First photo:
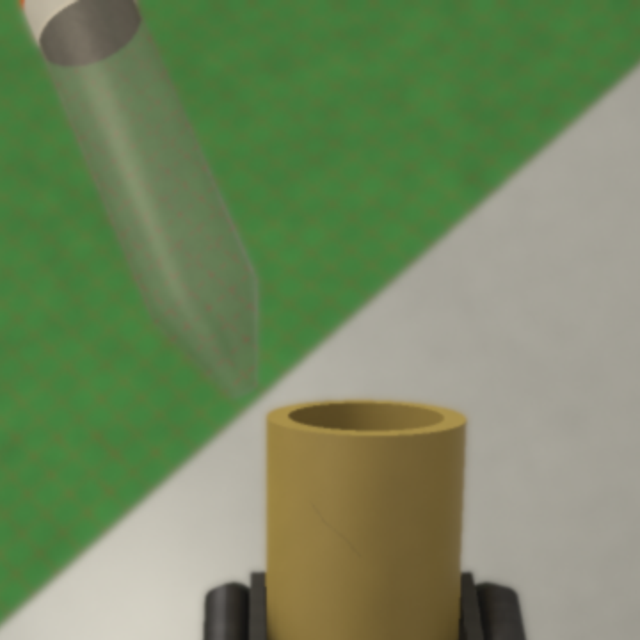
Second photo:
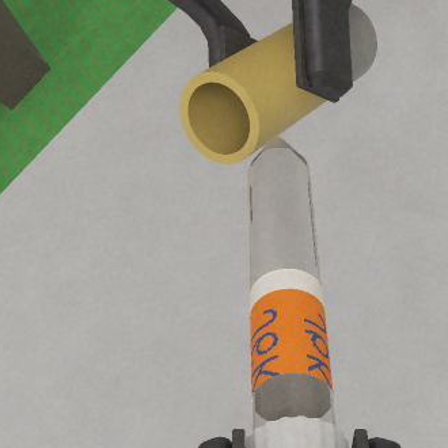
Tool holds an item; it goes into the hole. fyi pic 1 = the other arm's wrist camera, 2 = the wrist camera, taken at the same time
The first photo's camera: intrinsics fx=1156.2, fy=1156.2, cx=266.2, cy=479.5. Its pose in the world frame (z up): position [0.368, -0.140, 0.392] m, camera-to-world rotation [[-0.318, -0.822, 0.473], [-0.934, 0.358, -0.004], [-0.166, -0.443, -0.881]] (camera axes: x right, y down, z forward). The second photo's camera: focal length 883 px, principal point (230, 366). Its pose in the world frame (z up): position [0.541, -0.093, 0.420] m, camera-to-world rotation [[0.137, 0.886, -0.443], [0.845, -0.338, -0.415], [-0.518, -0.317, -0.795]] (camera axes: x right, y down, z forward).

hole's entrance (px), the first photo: (365, 415)
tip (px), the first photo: (244, 392)
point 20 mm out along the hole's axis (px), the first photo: (370, 194)
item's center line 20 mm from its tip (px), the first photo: (170, 218)
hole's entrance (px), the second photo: (218, 119)
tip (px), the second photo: (276, 142)
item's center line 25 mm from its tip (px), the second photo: (281, 225)
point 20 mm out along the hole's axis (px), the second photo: (159, 156)
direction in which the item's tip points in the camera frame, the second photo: [0.00, -0.74, 0.68]
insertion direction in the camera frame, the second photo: [0.53, -0.52, 0.67]
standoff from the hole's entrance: 1 mm
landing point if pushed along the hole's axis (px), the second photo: (279, 141)
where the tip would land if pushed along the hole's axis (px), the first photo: (244, 401)
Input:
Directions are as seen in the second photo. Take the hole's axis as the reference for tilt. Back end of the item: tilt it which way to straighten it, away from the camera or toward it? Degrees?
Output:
Away from the camera, 20°
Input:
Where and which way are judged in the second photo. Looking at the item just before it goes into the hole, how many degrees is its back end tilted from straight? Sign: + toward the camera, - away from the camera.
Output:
+20°
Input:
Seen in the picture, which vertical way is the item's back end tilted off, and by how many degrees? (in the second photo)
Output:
Down, 27°
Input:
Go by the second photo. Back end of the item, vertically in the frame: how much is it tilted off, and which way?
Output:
27°, down
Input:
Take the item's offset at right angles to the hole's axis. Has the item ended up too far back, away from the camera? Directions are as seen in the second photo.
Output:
No
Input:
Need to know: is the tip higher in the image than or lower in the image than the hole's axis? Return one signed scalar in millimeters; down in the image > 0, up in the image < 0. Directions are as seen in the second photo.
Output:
10
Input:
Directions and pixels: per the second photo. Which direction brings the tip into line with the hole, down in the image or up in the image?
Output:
up
